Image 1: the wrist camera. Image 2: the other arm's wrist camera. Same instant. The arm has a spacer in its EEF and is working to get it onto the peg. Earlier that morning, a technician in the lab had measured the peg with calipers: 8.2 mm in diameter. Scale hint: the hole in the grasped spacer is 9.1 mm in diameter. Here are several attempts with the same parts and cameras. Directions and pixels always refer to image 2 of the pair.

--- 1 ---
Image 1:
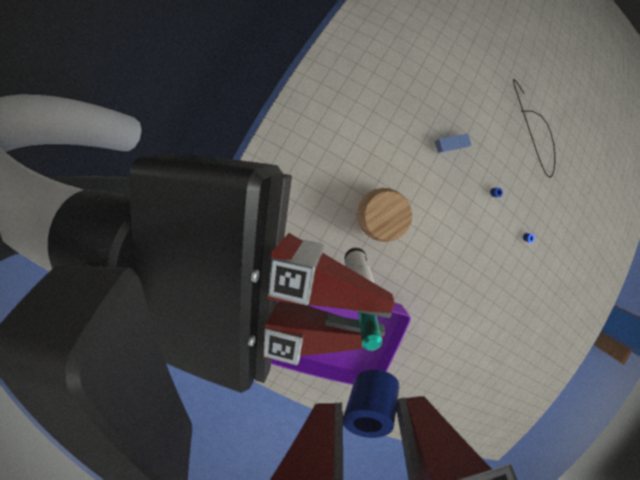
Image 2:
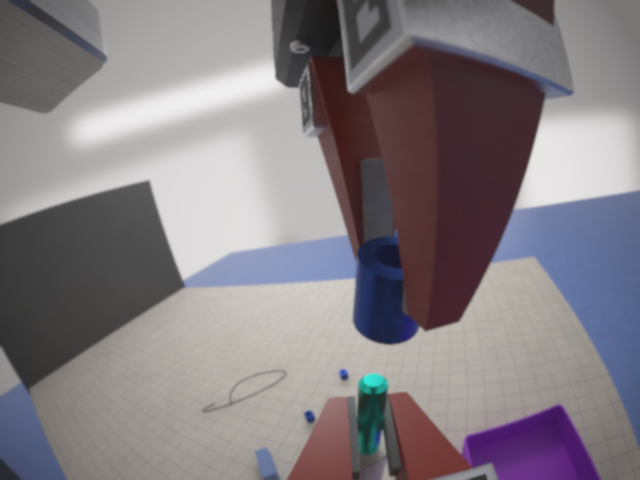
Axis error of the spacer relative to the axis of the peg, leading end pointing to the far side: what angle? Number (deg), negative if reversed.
13.8
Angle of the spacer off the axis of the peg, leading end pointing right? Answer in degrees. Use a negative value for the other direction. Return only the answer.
-5.7
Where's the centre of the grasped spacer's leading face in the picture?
(386, 319)
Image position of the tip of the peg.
(373, 379)
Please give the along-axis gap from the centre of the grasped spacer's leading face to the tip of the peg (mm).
18.7 mm

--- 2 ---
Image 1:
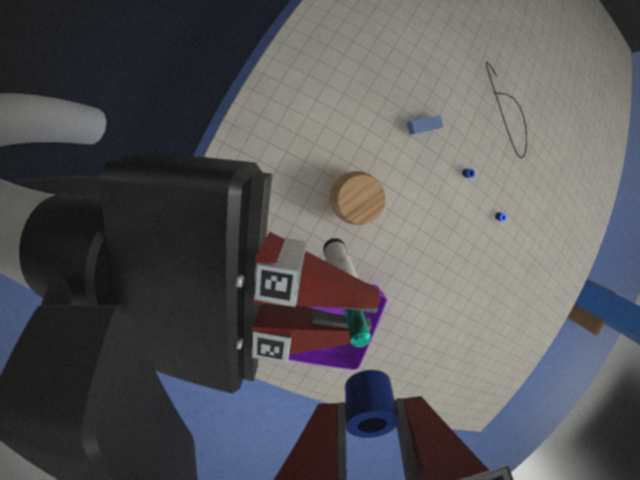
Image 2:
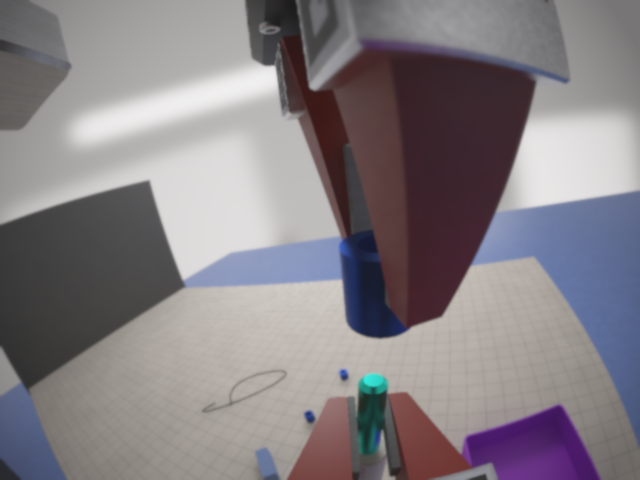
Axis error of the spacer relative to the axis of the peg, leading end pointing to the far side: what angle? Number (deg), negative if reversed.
7.8
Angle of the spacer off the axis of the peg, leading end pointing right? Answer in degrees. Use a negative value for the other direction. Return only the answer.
1.8
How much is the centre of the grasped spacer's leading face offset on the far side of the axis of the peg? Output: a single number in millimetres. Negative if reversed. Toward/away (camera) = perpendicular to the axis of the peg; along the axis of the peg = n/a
-1.6
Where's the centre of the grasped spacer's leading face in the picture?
(381, 315)
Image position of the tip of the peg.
(373, 379)
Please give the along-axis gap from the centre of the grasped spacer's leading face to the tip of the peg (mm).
21.0 mm

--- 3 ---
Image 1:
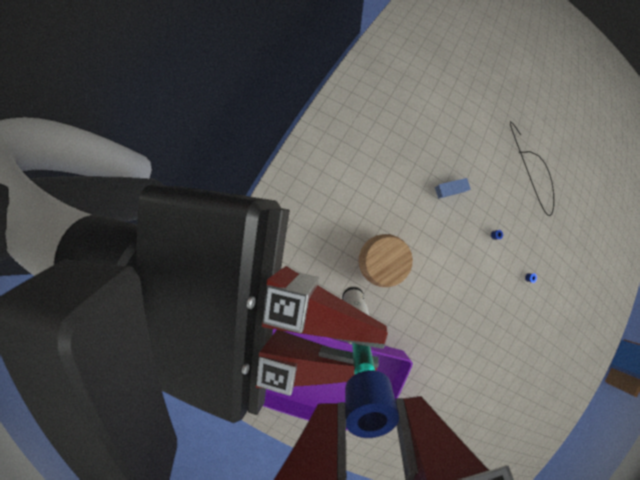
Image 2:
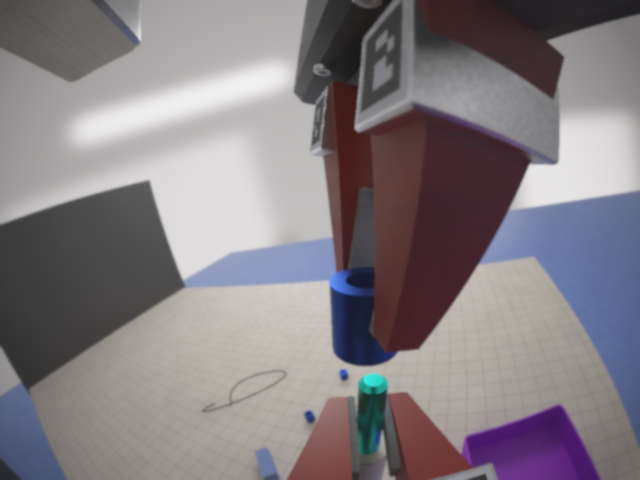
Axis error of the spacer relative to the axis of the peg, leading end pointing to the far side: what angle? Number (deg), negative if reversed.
0.0
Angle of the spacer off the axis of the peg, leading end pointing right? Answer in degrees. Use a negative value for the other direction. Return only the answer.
0.0
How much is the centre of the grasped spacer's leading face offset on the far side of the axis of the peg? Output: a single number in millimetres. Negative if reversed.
-1.0
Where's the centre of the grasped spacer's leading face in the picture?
(365, 346)
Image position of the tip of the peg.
(373, 379)
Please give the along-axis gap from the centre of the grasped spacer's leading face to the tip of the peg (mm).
11.9 mm
